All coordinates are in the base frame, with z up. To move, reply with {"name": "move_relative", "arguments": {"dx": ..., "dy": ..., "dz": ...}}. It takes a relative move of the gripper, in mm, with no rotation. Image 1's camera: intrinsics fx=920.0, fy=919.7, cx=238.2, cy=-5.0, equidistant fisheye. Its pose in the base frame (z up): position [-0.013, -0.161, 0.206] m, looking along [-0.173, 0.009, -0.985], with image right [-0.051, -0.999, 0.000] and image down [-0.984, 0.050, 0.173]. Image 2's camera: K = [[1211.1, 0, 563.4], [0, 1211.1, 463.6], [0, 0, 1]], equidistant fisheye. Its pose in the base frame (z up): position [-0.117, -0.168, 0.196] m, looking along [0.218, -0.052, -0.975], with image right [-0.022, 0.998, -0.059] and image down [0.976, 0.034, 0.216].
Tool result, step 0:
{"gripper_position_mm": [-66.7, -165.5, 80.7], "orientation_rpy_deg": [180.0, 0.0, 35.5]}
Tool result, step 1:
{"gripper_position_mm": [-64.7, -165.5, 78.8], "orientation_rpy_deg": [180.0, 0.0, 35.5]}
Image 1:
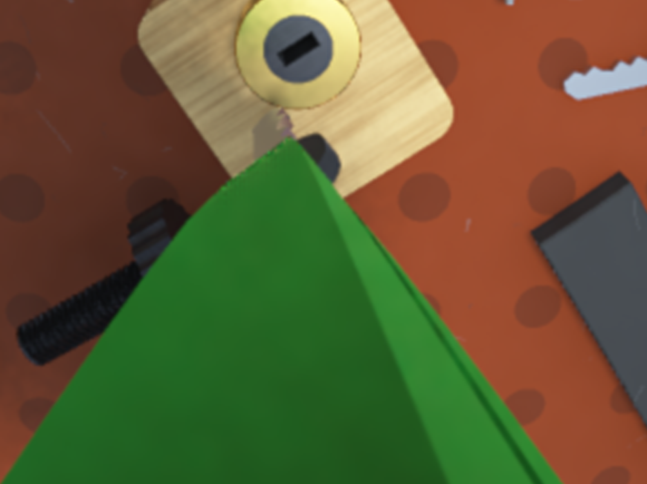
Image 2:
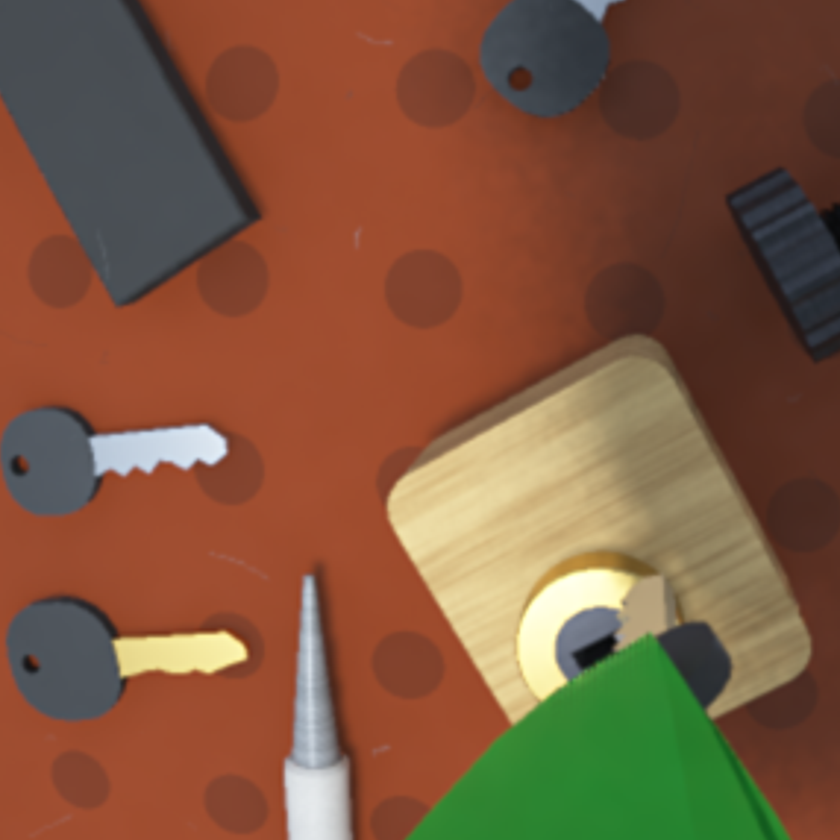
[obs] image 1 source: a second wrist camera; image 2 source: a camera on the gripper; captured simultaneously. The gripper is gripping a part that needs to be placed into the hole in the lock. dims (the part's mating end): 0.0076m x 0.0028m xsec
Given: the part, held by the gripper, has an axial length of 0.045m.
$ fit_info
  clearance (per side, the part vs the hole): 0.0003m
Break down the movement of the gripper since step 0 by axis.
[2.0, 0.0, -1.9]

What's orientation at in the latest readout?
[180.0, 0.0, 35.5]

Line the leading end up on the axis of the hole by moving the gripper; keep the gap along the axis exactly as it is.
{"name": "move_relative", "arguments": {"dx": 11.3, "dy": -5.6, "dz": 0.0}}
